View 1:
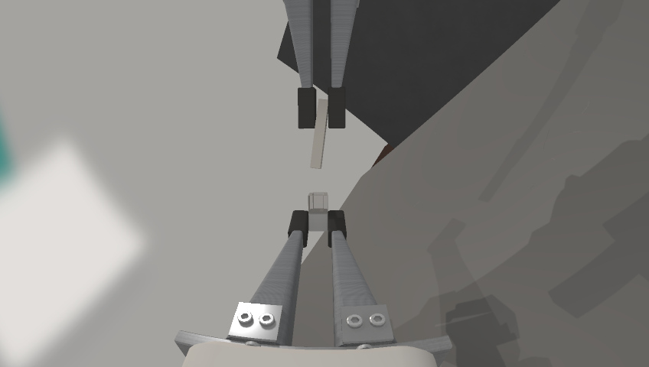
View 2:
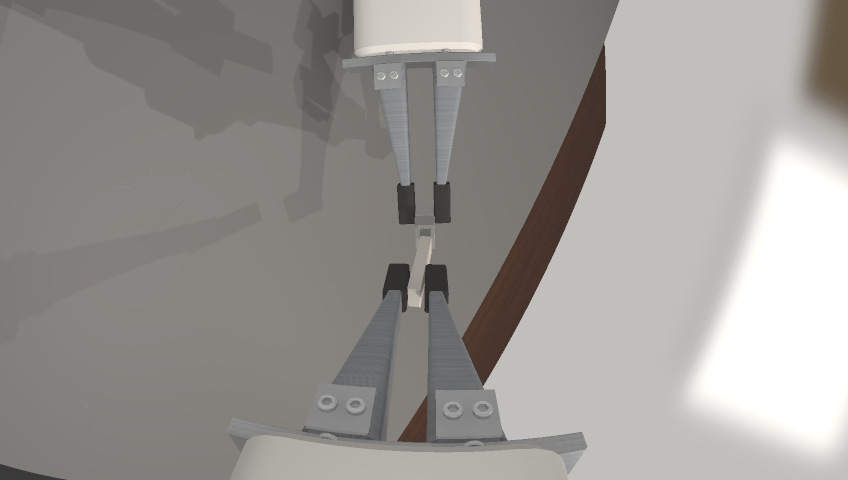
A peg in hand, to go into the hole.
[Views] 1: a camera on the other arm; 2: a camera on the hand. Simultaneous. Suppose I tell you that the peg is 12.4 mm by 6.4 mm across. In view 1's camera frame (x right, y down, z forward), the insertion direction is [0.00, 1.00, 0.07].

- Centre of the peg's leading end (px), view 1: (315, 168)
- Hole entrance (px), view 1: (318, 193)
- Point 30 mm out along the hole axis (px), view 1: (318, 150)
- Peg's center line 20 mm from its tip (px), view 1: (319, 138)
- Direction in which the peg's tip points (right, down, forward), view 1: [-0.12, 0.99, 0.08]
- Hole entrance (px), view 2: (424, 237)
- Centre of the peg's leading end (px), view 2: (426, 244)
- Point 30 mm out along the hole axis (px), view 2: (424, 267)
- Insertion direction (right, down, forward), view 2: [0.01, -0.58, 0.82]
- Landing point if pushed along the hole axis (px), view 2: (426, 228)
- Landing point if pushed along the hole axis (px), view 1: (316, 195)

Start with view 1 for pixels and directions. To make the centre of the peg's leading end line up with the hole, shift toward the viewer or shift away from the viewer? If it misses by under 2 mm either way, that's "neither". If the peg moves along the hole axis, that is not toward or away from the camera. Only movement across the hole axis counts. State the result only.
Away

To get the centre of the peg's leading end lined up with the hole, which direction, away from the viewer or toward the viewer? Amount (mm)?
6.9 mm away

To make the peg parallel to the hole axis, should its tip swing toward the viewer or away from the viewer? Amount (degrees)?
0°

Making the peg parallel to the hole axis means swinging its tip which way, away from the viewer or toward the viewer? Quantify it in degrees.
0°

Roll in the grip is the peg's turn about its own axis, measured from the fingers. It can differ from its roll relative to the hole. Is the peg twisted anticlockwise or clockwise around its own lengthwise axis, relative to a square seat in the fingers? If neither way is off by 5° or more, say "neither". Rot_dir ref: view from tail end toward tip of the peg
neither

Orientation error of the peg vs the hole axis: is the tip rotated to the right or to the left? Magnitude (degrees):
7° left

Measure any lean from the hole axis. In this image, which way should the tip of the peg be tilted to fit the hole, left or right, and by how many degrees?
Right, 7 degrees

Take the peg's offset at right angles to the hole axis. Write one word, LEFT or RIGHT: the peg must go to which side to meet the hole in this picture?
RIGHT
